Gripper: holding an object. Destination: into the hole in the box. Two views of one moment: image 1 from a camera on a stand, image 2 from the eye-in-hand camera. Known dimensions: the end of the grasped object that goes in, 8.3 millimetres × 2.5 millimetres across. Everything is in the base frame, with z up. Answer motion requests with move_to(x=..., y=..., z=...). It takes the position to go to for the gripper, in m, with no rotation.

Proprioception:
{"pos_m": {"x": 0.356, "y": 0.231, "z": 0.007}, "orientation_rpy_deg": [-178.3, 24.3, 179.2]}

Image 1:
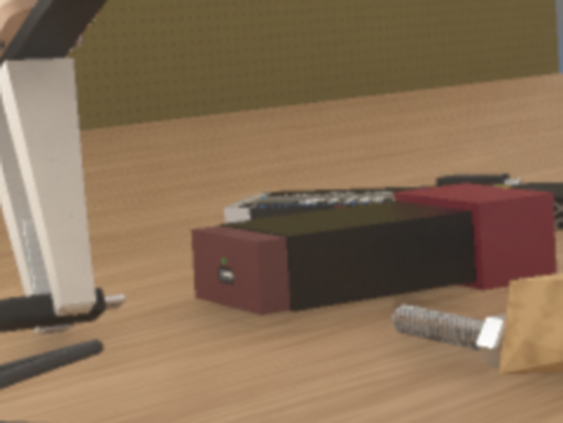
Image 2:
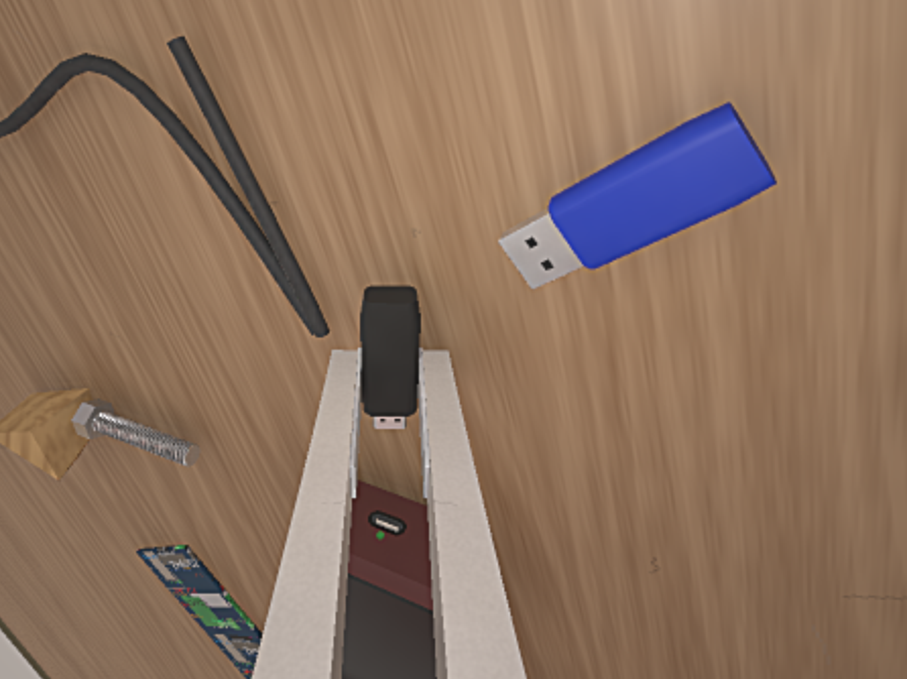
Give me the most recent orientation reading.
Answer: [-178.3, 24.3, 179.2]
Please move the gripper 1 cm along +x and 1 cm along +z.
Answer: move_to(x=0.366, y=0.231, z=0.017)
